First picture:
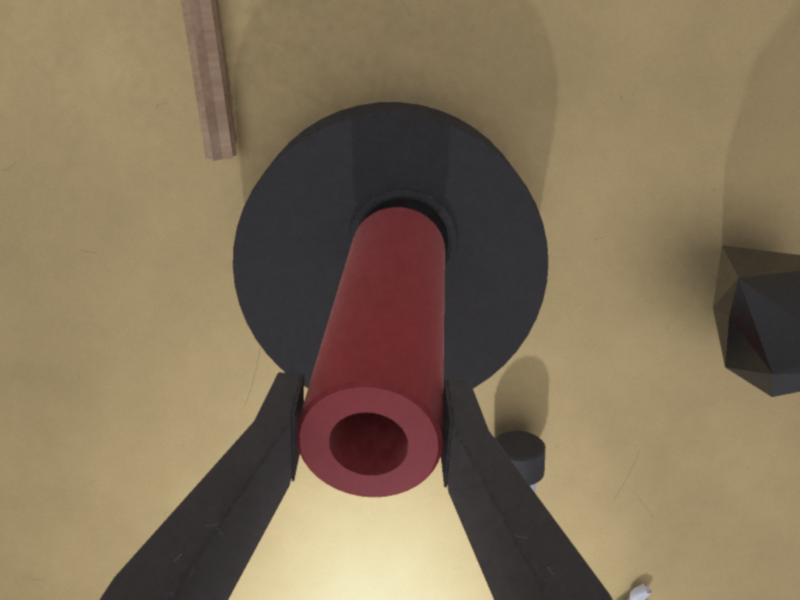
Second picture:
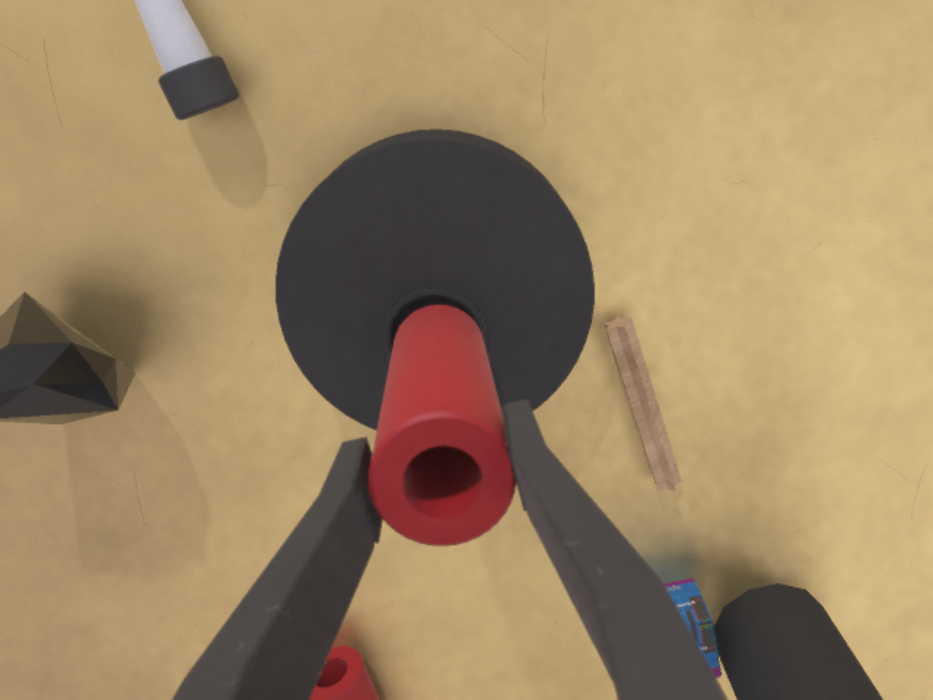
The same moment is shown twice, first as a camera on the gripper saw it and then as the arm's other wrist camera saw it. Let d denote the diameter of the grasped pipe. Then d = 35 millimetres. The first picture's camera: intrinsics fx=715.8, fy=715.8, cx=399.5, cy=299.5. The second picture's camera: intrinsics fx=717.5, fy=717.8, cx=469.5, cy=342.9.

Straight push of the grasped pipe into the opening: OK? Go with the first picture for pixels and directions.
No. Tilt the grasped pipe's tail end 4 deg right and 5 deg to the near side, pivoting on its tip. Shift the grasped pipe 2.0 mm right. Then push it straight in.
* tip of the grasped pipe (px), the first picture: (398,251)
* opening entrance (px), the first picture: (403,243)
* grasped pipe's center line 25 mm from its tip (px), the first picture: (393,280)
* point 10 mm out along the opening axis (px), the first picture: (403,251)
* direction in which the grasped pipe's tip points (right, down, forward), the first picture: [0.06, -0.46, 0.88]
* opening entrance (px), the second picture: (434,339)
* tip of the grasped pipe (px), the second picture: (439,349)
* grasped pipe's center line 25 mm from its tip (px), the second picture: (439,368)
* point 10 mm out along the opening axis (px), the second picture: (433,349)
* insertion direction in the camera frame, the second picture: [-0.01, -0.38, 0.93]
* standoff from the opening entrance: 10.4 mm
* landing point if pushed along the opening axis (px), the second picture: (439,339)
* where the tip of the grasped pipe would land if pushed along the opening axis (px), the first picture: (398,242)
